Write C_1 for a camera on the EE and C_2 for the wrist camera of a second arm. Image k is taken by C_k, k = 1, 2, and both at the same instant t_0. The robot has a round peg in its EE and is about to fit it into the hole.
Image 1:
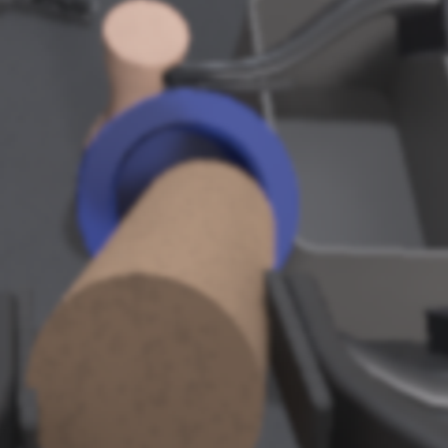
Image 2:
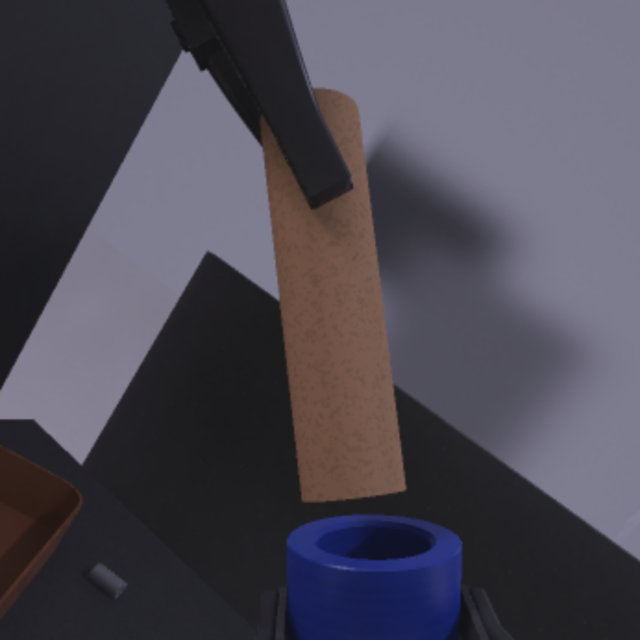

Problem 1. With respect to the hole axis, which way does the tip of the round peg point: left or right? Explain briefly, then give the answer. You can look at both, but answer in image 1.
Tip at x=205, y=230
50 mm back along its center line: x=183, y=287
If it were straight, that would be at x=241, y=249
The difference has a component of 57.6 px left
At about 6.26 px/mm, that's 57.6 / 6.26 = 9.2 mm
Its tail end leans asin(9.2 / 50) = 11° that way, so its tip points right
Answer: Right

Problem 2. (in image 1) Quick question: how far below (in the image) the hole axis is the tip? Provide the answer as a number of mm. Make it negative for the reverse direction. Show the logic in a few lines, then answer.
Tip at x=205, y=230, hole at x=188, y=201
Gap along the axis ≈ 12.3 mm
Pushed straight in, it lands at x=198, y=227
Its miss has a component of 25.8 px down in the image
Scale that way ≈ 4.86 px/mm
Offset = 25.8 / 4.86 = 5.3 mm
Answer: 5.3

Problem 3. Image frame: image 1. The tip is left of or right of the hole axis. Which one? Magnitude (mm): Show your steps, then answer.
Tip at x=205, y=230, hole at x=188, y=201
Gap along the axis ≈ 12.3 mm
Pushed straight in, it lands at x=198, y=227
Its miss has a component of 9.5 px right
Scale that way ≈ 4.74 px/mm
Offset = 9.5 / 4.74 = 2.0 mm
Answer: Right, 2.0 mm

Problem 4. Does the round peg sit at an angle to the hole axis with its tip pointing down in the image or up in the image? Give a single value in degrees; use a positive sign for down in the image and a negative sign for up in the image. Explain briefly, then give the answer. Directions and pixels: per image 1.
Tip at x=205, y=230
50 mm back along its center line: x=183, y=287
If it were straight, that would be at x=241, y=249
The difference has a component of 38.3 px down in the image
At about 6.45 px/mm, that's 38.3 / 6.45 = 5.9 mm
Its tail end leans asin(5.9 / 50) = 7° that way, so its tip points up in the image
Answer: -7
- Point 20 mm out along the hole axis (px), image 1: x=199, y=205
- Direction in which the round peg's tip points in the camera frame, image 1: [0.18, 0.05, 0.98]
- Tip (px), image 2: x=354, y=495
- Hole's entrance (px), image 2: x=373, y=538
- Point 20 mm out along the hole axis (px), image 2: x=373, y=465
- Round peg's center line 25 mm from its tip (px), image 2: x=342, y=401
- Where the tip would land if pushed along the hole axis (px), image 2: x=353, y=540

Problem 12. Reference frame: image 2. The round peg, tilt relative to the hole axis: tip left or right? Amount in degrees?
Right, 7°

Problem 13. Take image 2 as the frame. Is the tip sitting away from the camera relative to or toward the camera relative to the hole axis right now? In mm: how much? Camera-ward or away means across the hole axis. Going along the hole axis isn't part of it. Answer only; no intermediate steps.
Toward, 2.1 mm

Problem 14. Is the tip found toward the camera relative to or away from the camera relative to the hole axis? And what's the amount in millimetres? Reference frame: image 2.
Toward, 2.1 mm

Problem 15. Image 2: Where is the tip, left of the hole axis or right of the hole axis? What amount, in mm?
Left, 5.3 mm
